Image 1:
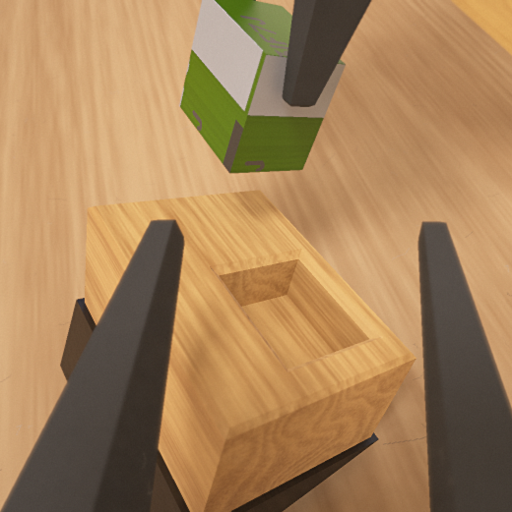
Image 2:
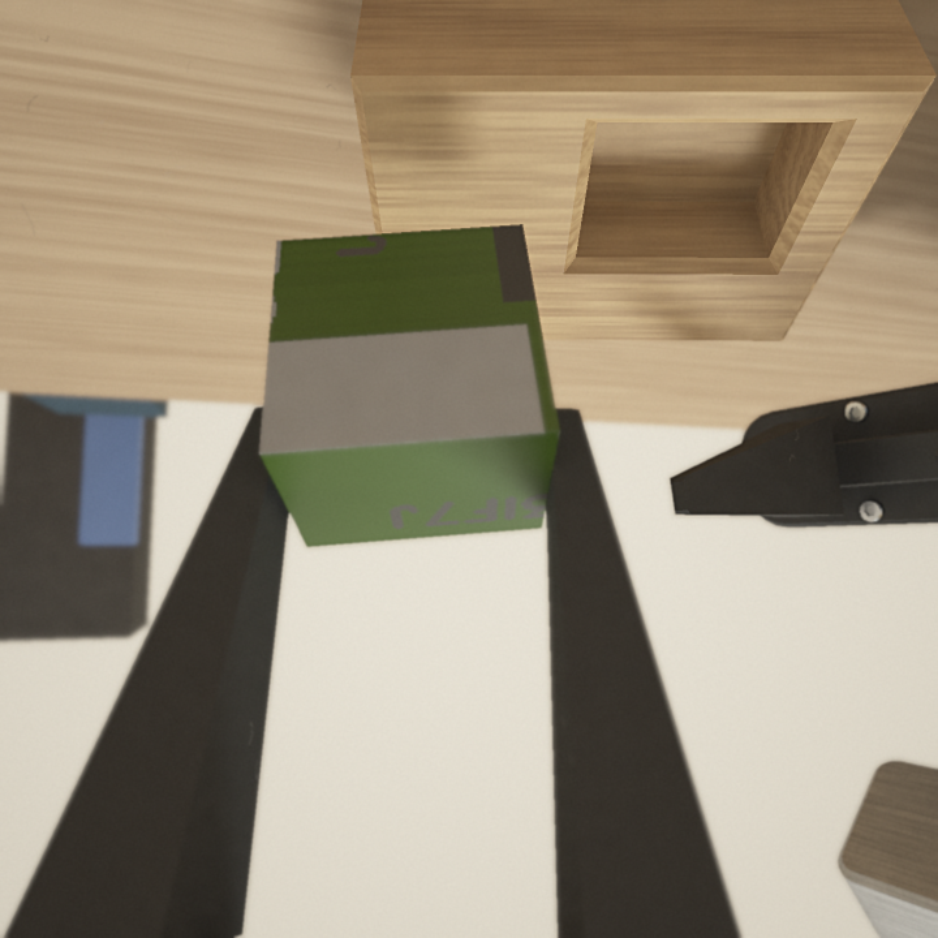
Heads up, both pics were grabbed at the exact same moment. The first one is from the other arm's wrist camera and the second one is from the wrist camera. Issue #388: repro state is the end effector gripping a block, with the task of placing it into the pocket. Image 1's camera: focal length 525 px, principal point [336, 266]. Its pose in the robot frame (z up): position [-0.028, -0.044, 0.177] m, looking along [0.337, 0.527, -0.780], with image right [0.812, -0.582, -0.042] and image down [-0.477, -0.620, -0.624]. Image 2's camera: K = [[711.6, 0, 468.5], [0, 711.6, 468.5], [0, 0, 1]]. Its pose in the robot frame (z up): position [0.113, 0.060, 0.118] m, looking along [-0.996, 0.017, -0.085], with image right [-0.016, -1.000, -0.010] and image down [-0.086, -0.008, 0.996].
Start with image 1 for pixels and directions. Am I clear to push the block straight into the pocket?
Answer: Not yet. Tilt the block's tail end 4.7° left and 3.4° farther from the camera, pivoting on its leading end. Shift the block 25 mm right and 35 mm closer to the camera. Then slide it straight in.
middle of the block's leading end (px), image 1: [240, 138]
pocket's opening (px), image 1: [295, 301]
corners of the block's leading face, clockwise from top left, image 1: [179, 106], [250, 109], [302, 170], [229, 173]
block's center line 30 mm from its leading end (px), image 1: [273, 33]
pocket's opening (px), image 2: [693, 205]
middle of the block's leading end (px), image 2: [408, 297]
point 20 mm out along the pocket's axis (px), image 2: [712, 301]
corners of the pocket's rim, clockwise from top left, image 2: [598, 131], [836, 131], [770, 266], [576, 265]
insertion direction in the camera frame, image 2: [0.02, -0.87, 0.49]
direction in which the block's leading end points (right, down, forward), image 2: [-0.08, -0.86, 0.51]
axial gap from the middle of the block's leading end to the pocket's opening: 22 mm
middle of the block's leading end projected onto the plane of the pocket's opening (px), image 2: [416, 188]
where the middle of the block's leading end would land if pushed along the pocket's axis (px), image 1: [226, 205]
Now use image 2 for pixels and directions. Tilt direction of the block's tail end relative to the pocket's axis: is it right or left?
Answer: right
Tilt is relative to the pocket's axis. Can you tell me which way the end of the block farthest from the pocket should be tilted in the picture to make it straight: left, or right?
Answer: Left
